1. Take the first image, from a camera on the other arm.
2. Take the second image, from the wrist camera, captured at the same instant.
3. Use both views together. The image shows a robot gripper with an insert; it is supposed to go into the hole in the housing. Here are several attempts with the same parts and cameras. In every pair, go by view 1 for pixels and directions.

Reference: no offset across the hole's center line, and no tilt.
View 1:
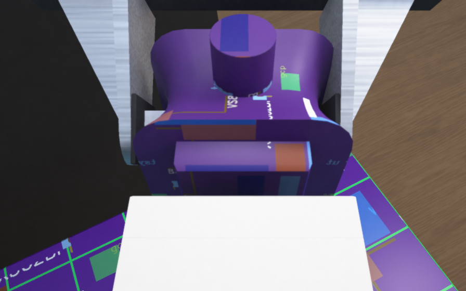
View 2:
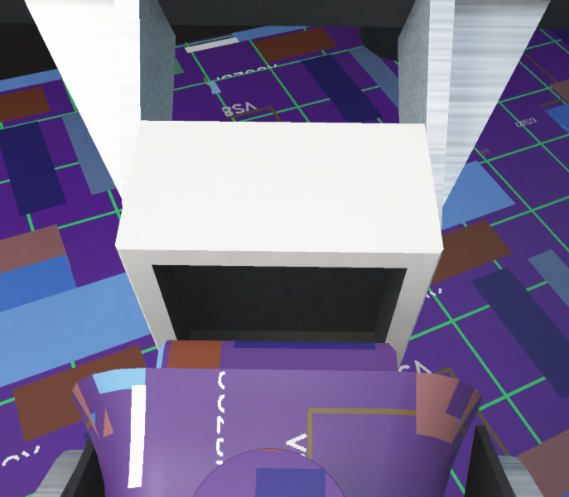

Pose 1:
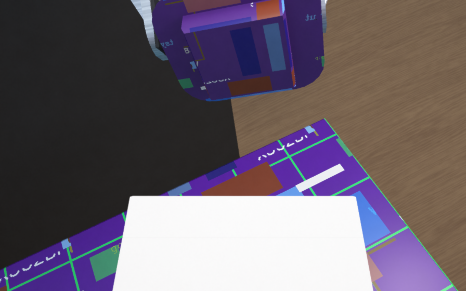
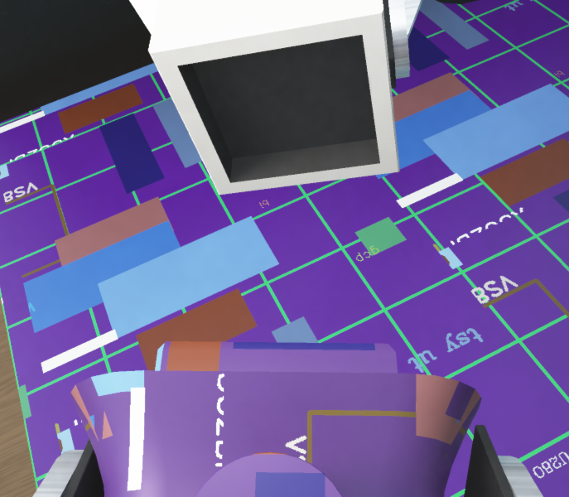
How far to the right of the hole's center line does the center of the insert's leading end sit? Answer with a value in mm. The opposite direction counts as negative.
0
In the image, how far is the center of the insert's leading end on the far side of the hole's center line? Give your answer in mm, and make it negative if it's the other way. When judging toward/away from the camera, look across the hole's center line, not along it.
-2
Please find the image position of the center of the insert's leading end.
(242, 62)

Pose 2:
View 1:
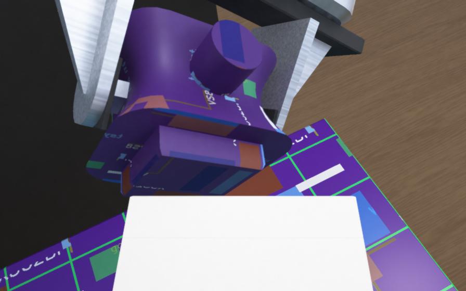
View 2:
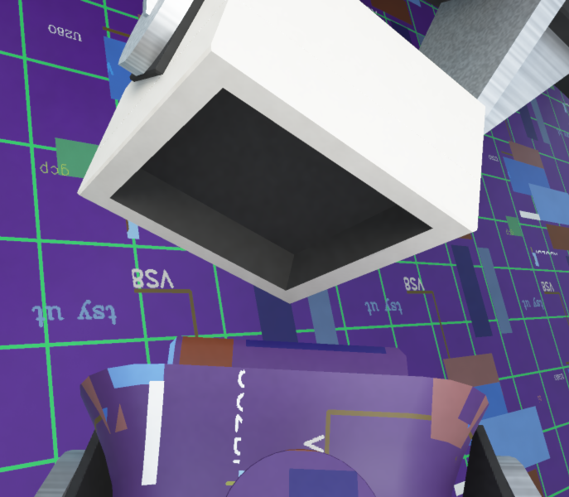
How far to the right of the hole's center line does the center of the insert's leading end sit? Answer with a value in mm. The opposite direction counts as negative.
-14
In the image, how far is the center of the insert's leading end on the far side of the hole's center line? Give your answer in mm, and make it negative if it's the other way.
+9
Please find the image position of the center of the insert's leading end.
(191, 183)

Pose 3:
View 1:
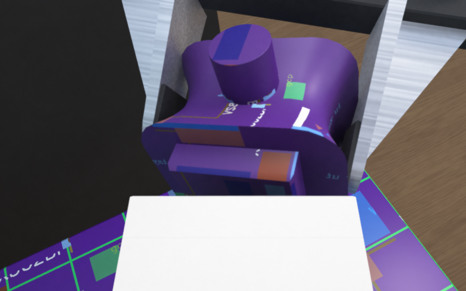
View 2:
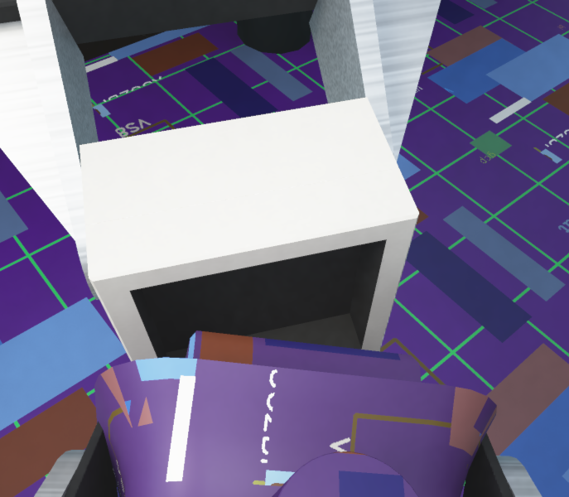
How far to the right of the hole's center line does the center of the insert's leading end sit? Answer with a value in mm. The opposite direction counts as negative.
-1
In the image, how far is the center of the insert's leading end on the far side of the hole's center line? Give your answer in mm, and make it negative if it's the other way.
+2
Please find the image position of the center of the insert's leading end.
(240, 207)

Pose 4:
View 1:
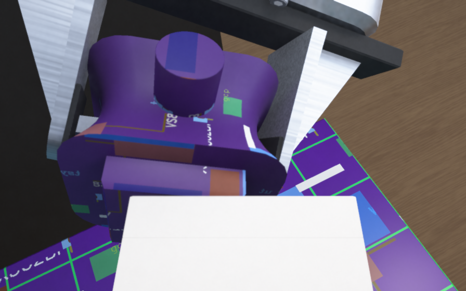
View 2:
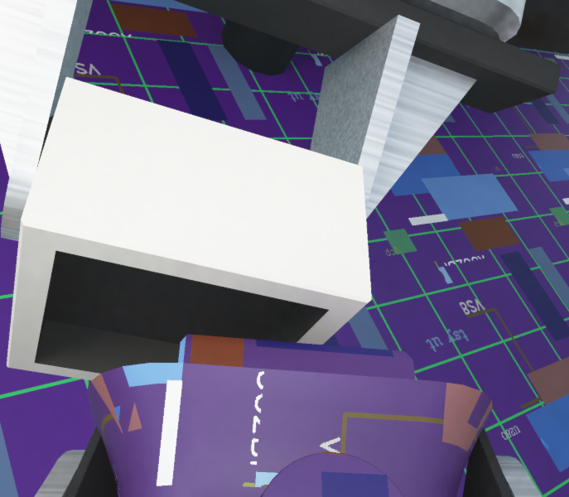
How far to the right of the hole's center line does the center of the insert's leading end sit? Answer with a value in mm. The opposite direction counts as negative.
-18
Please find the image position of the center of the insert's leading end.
(170, 223)

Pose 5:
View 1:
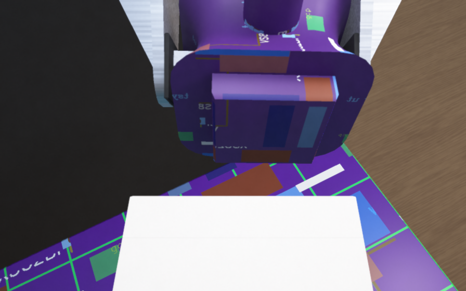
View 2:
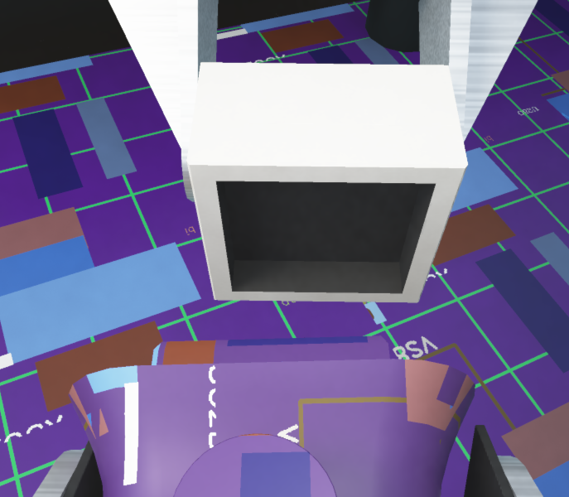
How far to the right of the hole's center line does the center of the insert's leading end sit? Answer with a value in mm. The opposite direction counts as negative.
+7
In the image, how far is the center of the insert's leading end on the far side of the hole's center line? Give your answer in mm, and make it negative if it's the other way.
-3
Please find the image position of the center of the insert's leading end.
(269, 135)
